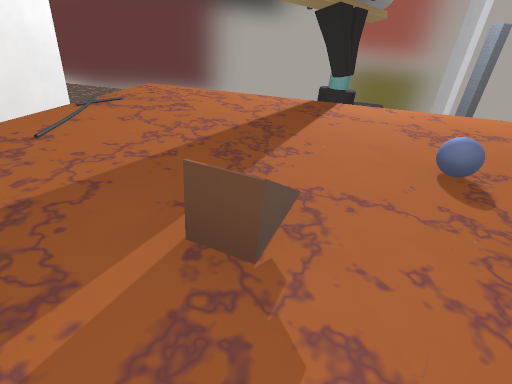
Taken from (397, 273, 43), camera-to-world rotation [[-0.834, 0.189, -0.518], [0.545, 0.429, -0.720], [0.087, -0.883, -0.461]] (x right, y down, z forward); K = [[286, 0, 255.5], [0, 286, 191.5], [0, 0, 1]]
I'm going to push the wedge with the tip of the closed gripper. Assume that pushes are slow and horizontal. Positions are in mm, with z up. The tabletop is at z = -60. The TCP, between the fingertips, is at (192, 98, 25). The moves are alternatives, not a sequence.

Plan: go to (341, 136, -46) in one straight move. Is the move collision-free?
No

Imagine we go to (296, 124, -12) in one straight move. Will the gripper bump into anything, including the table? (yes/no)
no

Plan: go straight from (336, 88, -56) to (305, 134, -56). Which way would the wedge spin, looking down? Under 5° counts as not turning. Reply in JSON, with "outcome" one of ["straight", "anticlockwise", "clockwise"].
{"outcome": "clockwise"}

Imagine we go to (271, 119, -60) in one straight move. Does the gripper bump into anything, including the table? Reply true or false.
true

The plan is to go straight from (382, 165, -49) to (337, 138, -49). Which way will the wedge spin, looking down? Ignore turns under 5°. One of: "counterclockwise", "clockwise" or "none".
clockwise

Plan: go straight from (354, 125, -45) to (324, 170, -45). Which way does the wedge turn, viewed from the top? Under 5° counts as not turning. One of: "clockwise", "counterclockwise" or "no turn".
counterclockwise

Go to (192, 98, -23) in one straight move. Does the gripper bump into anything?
No.

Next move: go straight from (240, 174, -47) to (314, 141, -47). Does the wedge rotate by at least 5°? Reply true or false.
true

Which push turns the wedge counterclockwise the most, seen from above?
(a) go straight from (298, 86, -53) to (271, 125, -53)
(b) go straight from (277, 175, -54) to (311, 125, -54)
(b)

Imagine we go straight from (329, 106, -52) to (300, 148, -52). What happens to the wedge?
It slides, and turns clockwise by about 35° (seen from above).

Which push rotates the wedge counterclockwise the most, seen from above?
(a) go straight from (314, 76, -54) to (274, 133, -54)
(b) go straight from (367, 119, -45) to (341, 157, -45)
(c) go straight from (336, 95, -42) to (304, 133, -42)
(b)

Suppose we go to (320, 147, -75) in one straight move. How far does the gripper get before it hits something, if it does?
About 114 mm
